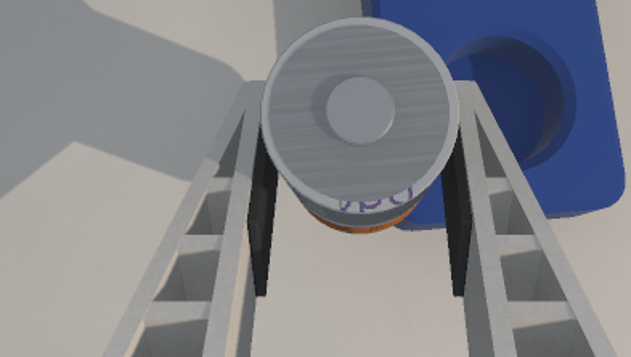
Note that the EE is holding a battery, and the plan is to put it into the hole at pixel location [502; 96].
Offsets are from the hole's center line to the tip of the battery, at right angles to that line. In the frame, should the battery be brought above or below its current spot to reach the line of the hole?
Above
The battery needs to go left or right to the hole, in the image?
Right
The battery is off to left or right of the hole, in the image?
Left
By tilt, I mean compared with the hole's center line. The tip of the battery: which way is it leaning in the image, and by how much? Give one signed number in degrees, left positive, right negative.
-5°
